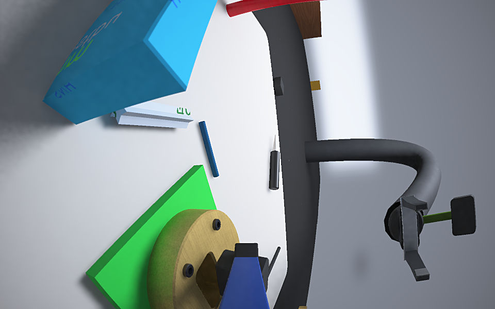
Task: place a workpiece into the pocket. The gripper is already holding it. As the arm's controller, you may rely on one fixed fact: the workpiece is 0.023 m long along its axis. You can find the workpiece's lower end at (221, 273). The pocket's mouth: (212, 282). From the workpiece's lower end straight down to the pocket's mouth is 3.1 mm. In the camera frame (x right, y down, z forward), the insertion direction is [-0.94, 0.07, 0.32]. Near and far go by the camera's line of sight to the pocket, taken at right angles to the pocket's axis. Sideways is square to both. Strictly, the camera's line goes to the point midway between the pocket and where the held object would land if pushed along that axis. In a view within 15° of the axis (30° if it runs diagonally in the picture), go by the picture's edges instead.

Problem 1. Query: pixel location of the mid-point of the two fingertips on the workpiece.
(247, 269)
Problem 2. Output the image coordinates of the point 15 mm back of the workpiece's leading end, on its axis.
(249, 279)
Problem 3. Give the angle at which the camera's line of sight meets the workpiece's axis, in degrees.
72
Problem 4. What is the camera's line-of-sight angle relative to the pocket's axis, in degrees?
63
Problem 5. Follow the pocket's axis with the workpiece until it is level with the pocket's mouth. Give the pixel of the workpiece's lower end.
(216, 272)
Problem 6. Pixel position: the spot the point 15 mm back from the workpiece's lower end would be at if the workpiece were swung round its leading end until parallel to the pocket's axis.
(249, 276)
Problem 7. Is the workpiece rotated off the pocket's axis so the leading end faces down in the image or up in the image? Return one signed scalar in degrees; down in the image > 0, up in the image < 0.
-6
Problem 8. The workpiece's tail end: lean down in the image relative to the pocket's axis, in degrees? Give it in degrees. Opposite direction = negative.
6
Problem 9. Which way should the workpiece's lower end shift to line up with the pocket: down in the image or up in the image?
Down
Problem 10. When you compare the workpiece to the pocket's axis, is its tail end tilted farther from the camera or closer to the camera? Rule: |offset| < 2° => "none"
Farther
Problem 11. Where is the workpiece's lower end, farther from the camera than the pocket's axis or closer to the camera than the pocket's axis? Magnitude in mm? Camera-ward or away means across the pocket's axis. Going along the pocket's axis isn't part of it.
2.3 mm farther
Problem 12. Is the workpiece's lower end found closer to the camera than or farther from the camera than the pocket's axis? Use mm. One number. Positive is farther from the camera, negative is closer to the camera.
2.3
